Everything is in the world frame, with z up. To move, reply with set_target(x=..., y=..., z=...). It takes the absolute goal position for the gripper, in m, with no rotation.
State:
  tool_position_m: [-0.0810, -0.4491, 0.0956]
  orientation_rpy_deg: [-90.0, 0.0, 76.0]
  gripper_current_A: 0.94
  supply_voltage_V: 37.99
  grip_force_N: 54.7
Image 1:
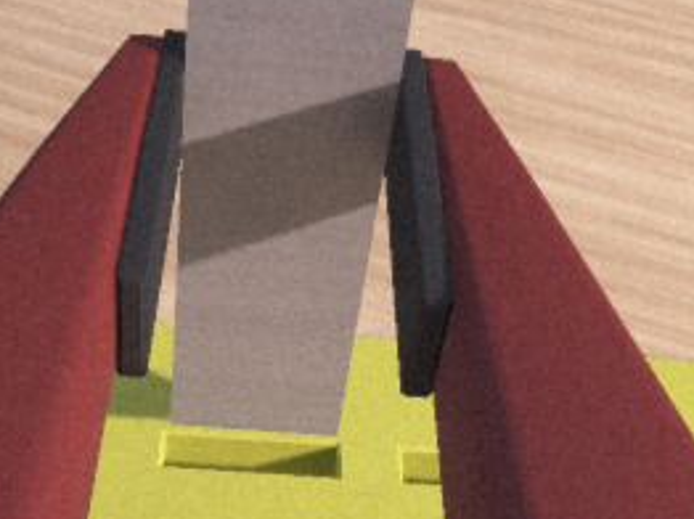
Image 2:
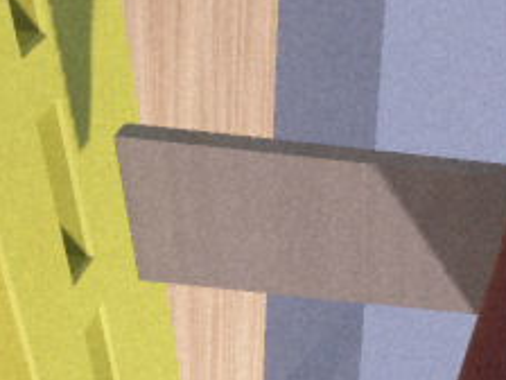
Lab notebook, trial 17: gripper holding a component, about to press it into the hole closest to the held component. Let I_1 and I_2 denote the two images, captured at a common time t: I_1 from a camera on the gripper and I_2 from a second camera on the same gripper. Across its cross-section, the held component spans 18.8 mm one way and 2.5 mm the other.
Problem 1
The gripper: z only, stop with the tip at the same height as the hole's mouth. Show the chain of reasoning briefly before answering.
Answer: Now at [-0.0810, -0.4491, 0.0956]
Move by [0.0000, 0.0000, -0.0067]
x: -0.0810 + 0.0000 = -0.0810
y: -0.4491 + 0.0000 = -0.4491
z: 0.0956 - 0.0067 = 0.0889
So: set_target(x=-0.0810, y=-0.4491, z=0.0889)
